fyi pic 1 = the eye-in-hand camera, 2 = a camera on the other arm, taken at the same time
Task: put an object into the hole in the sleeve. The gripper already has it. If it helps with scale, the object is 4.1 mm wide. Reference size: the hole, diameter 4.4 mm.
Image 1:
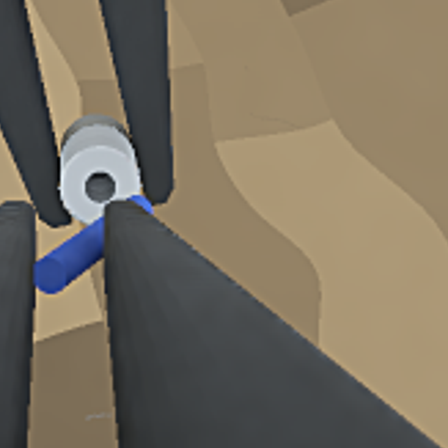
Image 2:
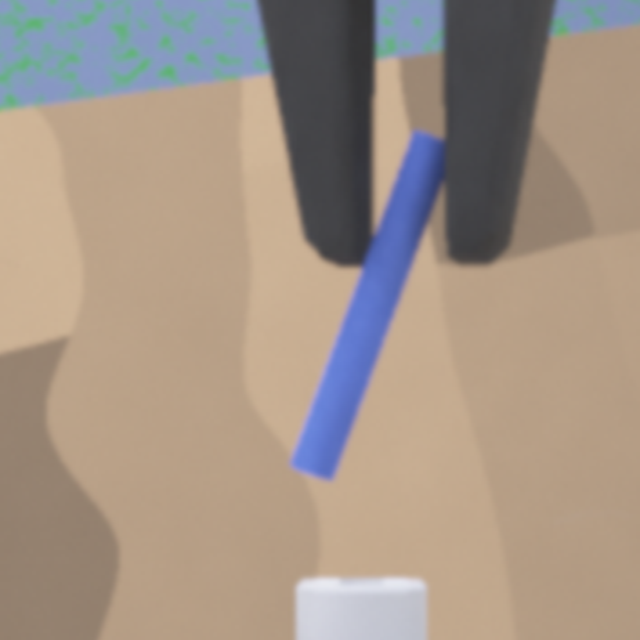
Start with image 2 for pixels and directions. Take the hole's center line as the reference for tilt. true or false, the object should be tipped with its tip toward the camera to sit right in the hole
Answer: true

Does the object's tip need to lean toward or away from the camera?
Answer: It needs to lean toward the camera.

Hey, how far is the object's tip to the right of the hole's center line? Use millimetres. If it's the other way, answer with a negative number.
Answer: -4.4

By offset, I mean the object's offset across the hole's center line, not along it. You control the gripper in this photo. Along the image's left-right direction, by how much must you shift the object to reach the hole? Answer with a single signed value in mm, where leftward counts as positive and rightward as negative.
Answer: -4.4 mm

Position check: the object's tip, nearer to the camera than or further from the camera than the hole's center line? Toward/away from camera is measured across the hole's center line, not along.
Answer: further

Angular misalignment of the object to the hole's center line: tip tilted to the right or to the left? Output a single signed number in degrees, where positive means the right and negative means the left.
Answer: -20

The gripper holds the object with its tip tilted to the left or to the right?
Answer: The tip is tilted to the left.
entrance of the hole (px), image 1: (100, 187)
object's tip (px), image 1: (137, 210)
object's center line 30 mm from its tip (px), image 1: (55, 271)
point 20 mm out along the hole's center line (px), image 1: (104, 227)
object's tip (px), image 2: (311, 472)
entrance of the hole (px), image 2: (361, 582)
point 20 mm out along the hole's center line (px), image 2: (361, 353)
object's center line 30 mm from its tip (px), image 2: (427, 157)
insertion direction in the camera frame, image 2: [0.00, 0.99, -0.13]
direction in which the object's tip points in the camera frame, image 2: [-0.35, 0.94, -0.02]
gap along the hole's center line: 9.5 mm
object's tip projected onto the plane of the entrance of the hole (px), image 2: (311, 580)
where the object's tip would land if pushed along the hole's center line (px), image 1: (134, 191)
